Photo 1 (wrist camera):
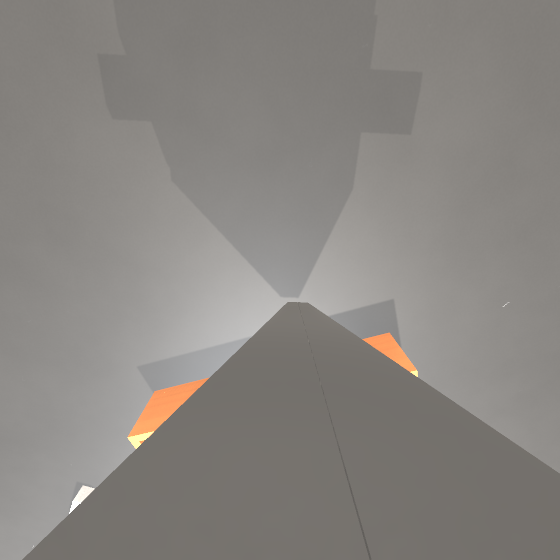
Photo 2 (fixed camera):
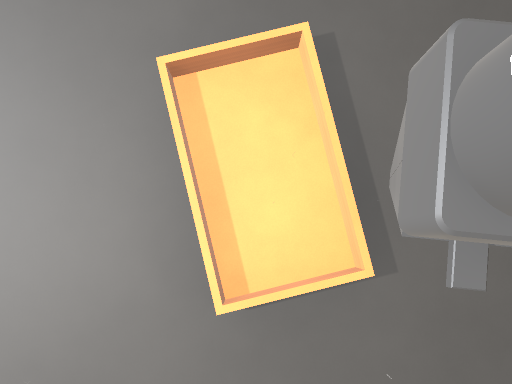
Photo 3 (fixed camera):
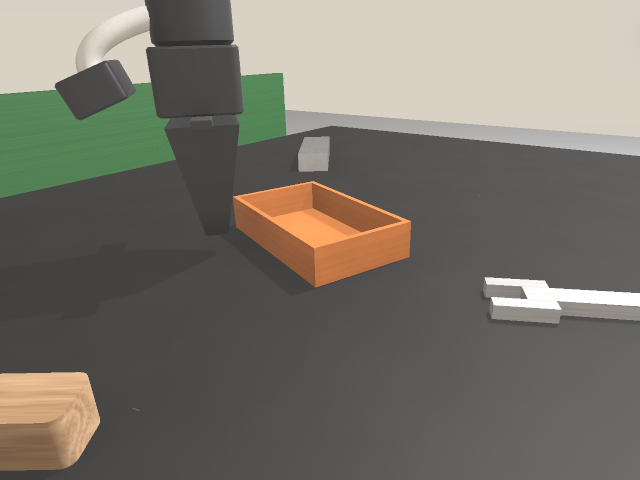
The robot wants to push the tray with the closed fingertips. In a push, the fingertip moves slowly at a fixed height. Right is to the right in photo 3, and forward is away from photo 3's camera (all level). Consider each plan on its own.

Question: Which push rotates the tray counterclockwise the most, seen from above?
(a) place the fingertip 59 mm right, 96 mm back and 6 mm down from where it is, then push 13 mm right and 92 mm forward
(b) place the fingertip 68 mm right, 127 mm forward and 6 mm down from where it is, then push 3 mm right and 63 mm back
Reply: (a)

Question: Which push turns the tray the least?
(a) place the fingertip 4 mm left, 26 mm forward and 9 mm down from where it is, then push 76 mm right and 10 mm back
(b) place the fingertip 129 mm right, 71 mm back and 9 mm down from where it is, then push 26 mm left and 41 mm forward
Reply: (b)

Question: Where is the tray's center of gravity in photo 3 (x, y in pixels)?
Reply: (314, 229)

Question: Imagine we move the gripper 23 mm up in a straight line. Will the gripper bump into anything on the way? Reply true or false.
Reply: false

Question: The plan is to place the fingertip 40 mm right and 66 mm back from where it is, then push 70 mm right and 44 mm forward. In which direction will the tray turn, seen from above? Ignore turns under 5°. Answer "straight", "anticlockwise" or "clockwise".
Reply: anticlockwise

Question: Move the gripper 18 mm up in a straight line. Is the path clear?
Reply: Yes.
